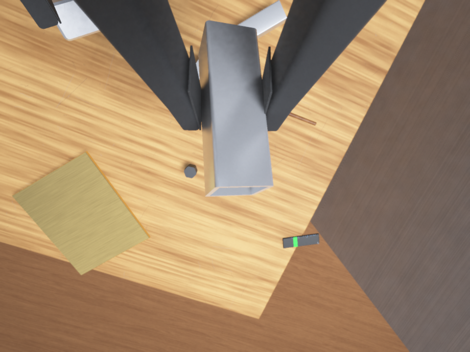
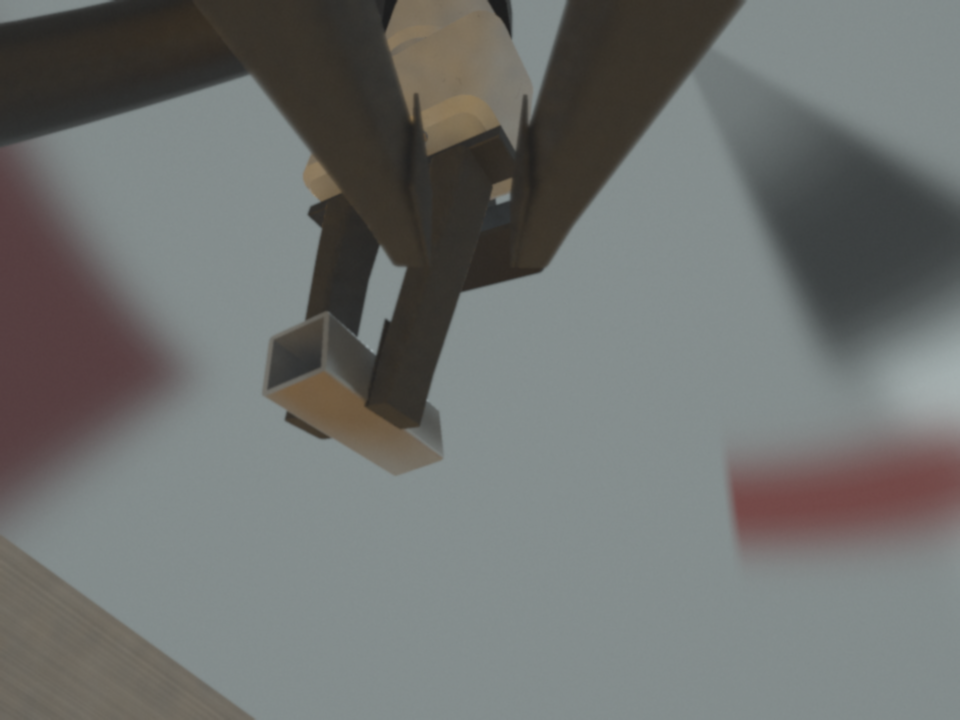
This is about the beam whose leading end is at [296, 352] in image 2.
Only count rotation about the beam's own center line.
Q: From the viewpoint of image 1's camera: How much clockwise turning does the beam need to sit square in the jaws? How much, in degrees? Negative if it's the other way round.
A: -16
